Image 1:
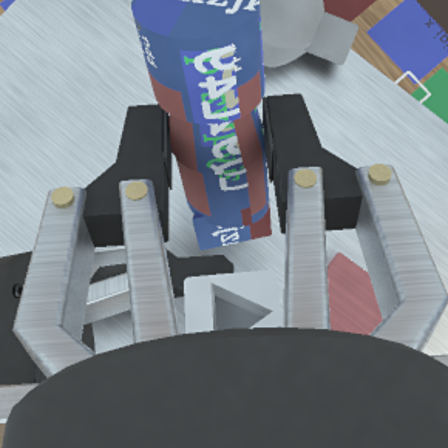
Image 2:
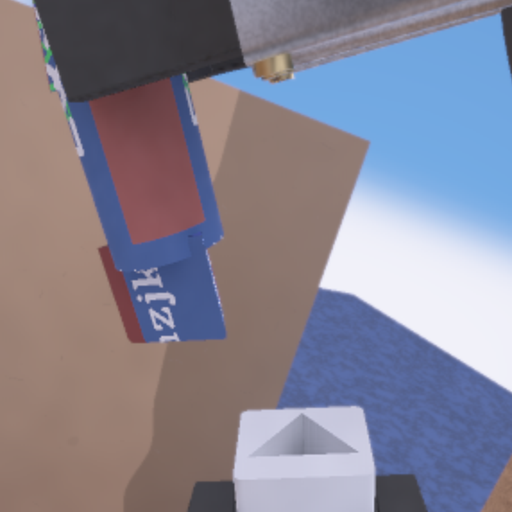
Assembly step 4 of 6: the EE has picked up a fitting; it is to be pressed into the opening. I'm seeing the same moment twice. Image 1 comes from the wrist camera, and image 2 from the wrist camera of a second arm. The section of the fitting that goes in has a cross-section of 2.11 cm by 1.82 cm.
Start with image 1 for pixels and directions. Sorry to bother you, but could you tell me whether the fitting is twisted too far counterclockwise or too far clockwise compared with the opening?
Clockwise

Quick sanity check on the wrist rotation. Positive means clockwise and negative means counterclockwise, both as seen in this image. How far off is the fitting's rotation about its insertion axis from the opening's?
23°

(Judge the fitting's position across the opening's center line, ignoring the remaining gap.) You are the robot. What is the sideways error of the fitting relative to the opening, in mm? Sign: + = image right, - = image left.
+5.1 mm

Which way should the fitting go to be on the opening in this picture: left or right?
left

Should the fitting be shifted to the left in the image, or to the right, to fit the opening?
It should be shifted to the left.

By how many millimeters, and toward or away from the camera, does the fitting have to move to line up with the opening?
19.3 mm toward the camera.

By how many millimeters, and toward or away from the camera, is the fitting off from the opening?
19.3 mm away from the camera.

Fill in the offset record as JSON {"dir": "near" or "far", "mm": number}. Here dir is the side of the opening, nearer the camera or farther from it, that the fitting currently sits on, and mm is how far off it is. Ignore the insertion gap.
{"dir": "far", "mm": 19.3}

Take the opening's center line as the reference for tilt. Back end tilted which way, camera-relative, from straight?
Away from the camera.

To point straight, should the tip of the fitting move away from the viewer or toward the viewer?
away

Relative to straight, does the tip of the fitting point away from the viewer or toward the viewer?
toward
